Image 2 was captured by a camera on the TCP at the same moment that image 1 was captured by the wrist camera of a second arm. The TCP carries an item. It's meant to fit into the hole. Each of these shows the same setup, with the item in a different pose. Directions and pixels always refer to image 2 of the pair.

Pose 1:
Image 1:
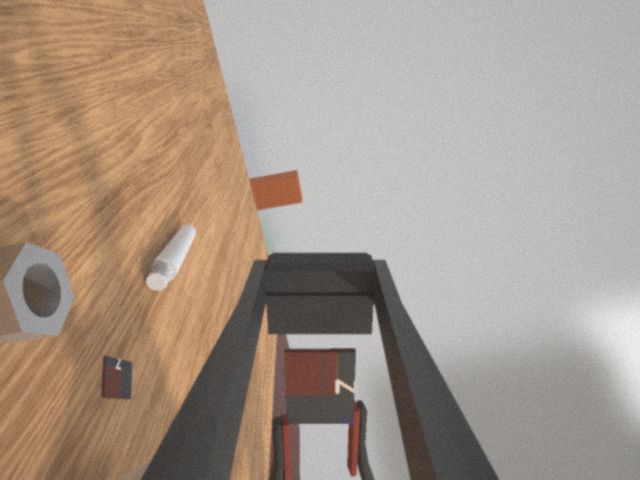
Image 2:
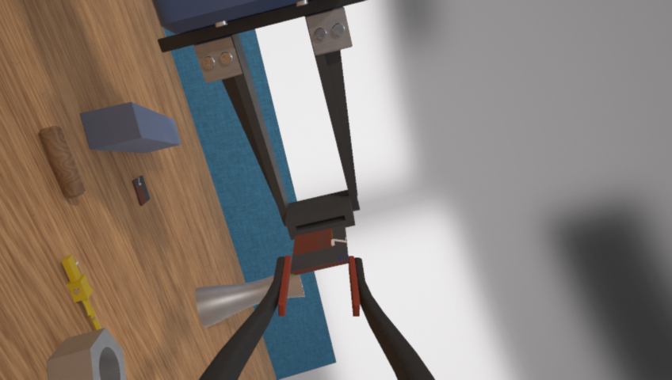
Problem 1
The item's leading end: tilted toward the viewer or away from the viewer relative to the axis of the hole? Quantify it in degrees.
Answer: 0°
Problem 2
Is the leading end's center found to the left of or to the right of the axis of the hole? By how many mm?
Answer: 0.0 mm
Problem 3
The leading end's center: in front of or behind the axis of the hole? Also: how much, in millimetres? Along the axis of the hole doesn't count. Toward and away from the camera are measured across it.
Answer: 0.0 mm
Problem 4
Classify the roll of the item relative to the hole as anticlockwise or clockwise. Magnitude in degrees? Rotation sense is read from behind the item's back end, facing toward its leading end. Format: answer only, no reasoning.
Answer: 0°
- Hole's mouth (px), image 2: (320, 223)
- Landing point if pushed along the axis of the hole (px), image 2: (320, 223)

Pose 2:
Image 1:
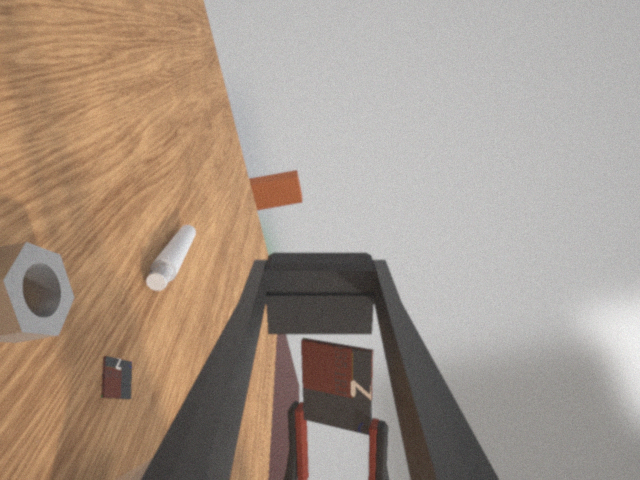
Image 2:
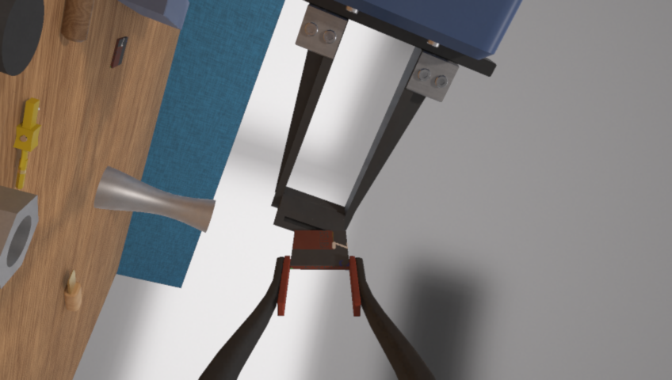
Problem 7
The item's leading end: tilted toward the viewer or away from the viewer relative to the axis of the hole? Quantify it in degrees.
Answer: Away, 5°
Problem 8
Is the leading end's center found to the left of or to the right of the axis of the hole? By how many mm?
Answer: Right, 5.8 mm
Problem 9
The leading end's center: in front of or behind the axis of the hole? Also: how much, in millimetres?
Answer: In front, 1.4 mm
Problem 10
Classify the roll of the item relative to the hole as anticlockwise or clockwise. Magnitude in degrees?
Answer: Anticlockwise, 20°
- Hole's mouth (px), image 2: (308, 226)
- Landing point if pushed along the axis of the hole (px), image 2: (320, 225)

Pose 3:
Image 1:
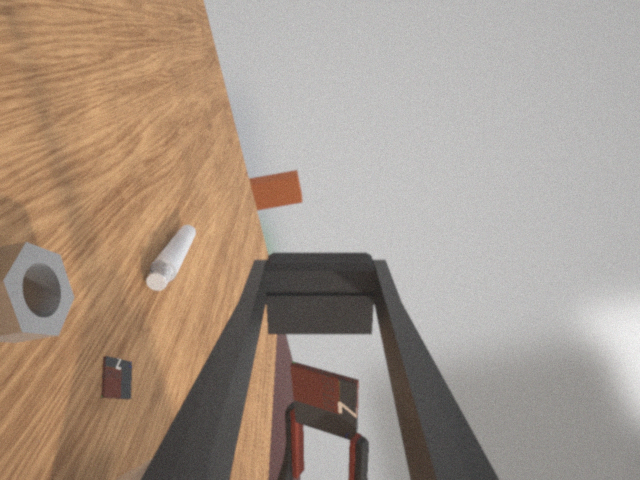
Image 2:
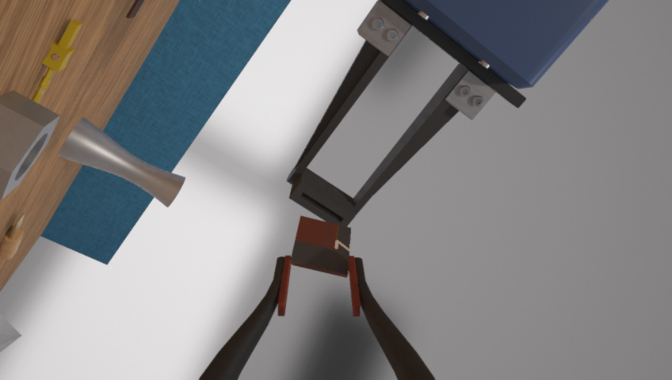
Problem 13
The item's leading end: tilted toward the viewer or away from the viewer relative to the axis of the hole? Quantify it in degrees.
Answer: Toward, 9°
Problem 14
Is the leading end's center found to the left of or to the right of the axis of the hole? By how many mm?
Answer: Right, 2.0 mm
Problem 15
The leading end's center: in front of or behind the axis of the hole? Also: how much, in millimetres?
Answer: In front, 0.7 mm
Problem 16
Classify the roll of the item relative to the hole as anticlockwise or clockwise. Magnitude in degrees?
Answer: Anticlockwise, 21°
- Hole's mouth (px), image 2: (322, 207)
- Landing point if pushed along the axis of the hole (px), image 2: (326, 206)

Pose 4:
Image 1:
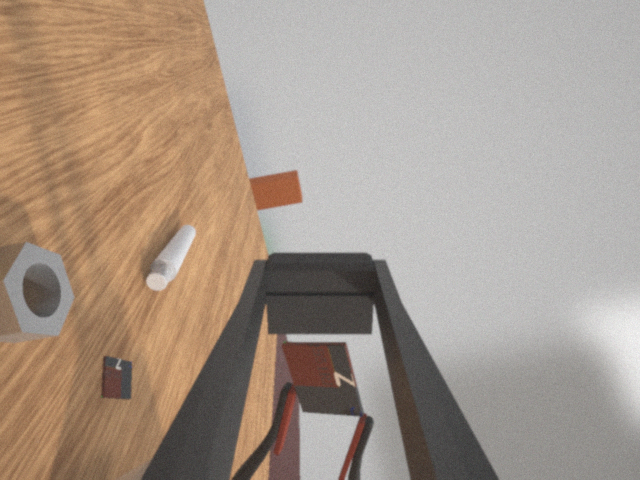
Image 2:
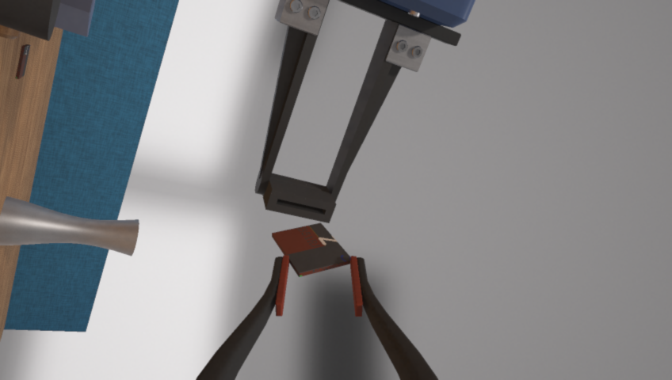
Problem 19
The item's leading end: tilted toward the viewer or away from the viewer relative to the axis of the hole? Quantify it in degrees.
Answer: Toward, 7°
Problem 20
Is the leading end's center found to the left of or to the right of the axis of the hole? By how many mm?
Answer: Left, 5.7 mm
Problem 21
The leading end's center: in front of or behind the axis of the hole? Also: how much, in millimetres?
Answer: Behind, 3.7 mm
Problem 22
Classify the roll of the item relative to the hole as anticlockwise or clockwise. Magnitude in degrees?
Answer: Anticlockwise, 18°
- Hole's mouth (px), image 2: (301, 207)
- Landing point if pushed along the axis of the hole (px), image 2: (292, 217)

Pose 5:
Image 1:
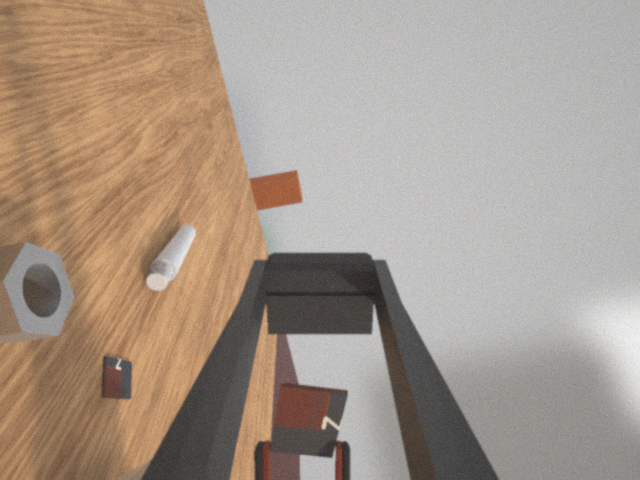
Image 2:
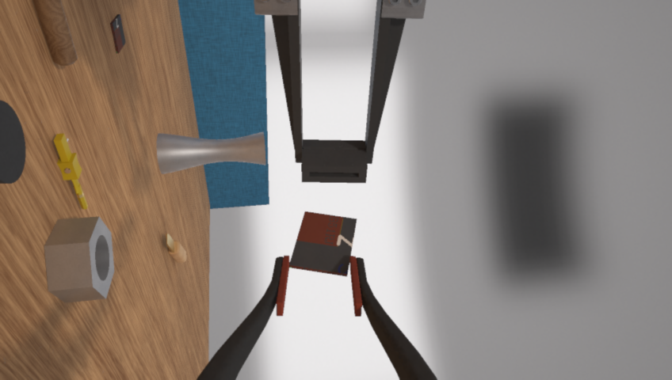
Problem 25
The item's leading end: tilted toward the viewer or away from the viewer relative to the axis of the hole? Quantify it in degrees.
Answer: Away, 1°
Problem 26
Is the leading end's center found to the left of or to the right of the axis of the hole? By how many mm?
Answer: Left, 1.9 mm
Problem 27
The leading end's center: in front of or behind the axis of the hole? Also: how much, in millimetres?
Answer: Behind, 1.5 mm
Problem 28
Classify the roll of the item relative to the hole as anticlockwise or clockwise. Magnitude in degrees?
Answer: Clockwise, 1°
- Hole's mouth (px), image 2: (334, 174)
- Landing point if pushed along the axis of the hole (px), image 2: (330, 177)
